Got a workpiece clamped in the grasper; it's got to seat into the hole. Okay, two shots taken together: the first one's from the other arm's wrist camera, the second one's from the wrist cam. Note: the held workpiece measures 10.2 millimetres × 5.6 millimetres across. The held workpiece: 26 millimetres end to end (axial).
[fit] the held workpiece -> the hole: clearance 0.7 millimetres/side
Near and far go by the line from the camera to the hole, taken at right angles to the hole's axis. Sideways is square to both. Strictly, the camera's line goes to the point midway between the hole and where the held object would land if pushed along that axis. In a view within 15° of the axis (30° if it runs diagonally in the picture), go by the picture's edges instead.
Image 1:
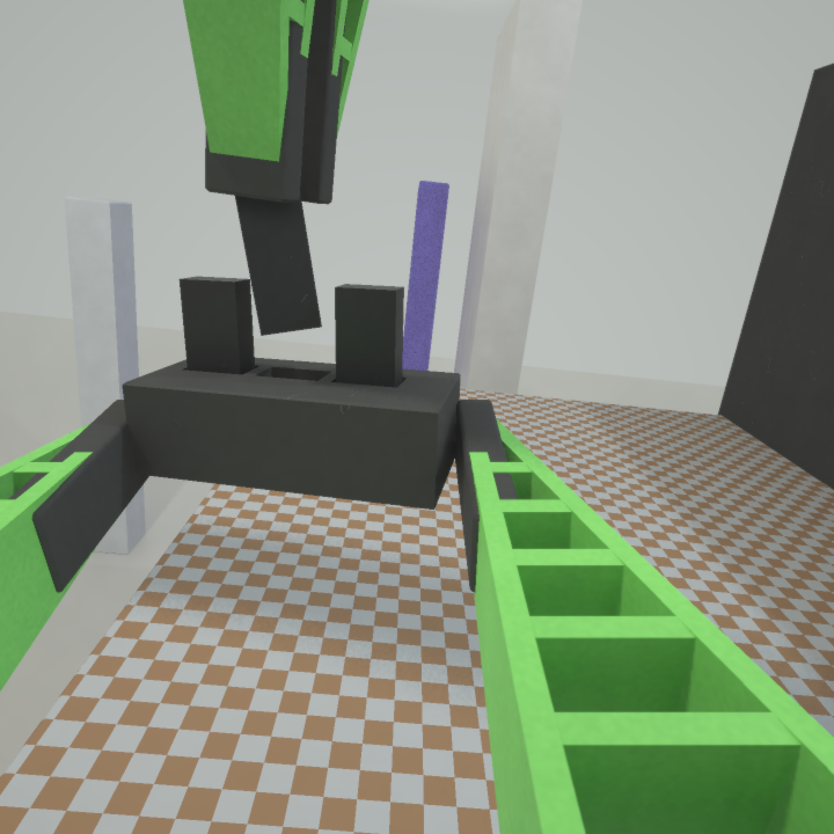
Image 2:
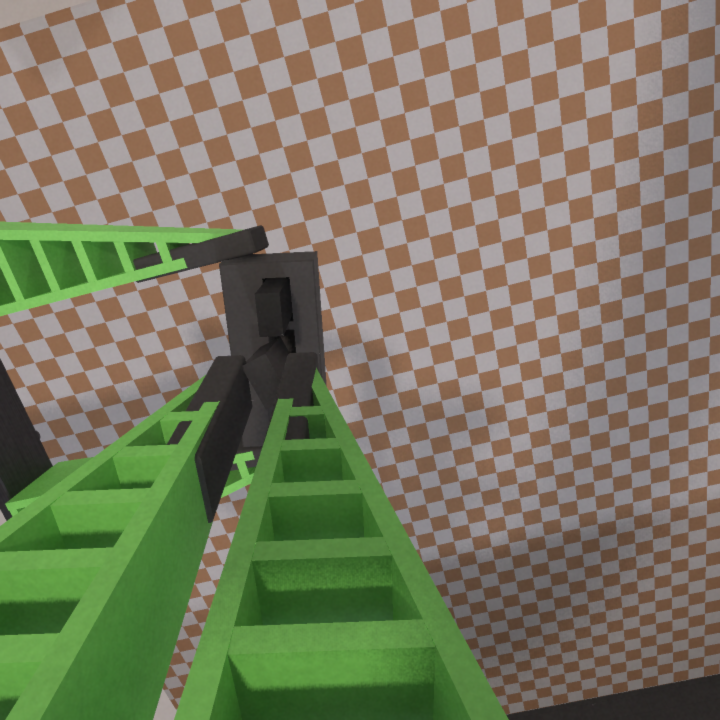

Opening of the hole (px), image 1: x=293, y=373
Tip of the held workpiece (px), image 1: x=291, y=329
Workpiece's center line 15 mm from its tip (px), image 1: x=275, y=239
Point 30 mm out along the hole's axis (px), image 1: x=287, y=191
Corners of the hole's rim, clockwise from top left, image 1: x=254, y=375, x=271, y=366, x=331, y=371, x=318, y=381
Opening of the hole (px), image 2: x=282, y=351
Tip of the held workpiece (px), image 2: x=280, y=359
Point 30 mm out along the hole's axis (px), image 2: x=266, y=395
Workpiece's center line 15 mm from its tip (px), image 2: x=272, y=371
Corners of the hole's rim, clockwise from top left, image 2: x=267, y=330, x=294, y=329, x=297, y=370, x=271, y=372
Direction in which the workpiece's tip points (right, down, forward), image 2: [-0.04, -0.18, 0.98]
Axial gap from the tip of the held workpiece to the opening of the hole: 8 mm
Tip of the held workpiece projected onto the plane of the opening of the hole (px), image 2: x=284, y=349
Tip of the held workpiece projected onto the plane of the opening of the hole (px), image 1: x=293, y=373
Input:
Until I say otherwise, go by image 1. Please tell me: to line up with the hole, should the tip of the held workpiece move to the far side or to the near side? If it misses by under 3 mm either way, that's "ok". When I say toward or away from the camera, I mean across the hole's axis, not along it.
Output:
ok
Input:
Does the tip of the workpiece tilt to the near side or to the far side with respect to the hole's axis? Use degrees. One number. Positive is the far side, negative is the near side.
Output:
-4.7
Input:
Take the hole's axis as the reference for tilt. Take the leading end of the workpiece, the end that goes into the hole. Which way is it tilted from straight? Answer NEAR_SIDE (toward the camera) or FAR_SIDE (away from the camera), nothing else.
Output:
NEAR_SIDE
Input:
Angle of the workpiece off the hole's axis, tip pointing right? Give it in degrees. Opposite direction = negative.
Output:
7.8
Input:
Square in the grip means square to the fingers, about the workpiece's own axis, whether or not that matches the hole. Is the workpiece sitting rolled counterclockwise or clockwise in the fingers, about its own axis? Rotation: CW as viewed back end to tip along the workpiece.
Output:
Counterclockwise
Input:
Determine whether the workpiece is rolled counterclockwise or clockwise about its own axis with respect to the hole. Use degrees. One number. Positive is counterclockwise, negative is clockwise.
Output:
24.8
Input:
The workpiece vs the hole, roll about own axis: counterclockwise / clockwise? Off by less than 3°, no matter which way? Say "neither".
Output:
Counterclockwise
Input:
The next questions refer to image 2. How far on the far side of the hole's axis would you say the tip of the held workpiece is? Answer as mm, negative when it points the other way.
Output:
0
